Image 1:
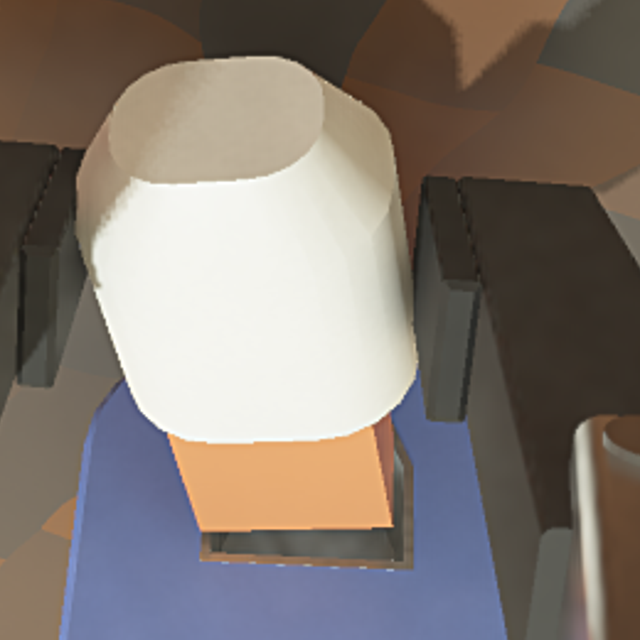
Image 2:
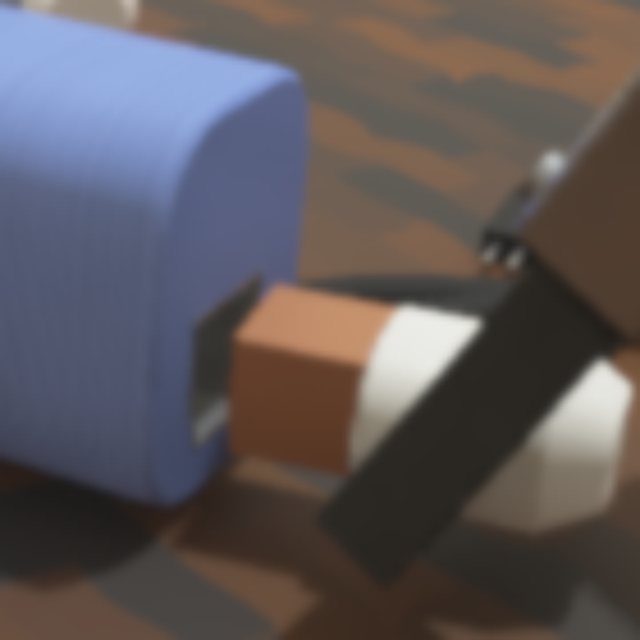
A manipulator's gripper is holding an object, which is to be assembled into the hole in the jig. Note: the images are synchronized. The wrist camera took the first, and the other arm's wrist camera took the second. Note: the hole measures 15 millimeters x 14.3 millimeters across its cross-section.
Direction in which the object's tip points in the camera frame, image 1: [0.20, 0.65, 0.73]
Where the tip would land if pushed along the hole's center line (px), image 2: (226, 365)

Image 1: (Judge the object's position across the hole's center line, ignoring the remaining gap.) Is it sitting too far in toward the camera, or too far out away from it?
Too far out away from it

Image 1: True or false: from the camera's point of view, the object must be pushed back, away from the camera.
False

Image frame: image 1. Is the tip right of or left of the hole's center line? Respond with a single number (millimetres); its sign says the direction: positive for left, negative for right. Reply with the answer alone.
+1

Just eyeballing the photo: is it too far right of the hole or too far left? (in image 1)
It's too far left.
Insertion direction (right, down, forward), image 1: [0.06, 0.65, 0.76]

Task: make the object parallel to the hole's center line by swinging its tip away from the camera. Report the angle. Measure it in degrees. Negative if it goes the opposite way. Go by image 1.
0
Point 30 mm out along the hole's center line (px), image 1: (311, 238)
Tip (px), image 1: (300, 453)

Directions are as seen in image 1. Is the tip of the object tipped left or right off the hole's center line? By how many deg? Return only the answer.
Right, 8 deg

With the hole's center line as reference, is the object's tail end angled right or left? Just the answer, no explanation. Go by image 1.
Left
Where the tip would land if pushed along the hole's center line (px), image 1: (299, 471)
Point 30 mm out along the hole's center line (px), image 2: (495, 438)
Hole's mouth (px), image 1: (308, 479)
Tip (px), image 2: (248, 371)

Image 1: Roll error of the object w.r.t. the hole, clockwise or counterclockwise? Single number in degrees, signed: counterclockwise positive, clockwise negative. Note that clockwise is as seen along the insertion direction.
-1
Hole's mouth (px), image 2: (224, 362)
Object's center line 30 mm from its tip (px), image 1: (237, 207)

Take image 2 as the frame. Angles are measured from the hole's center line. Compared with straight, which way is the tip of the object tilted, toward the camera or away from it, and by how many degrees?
Toward the camera, 7°
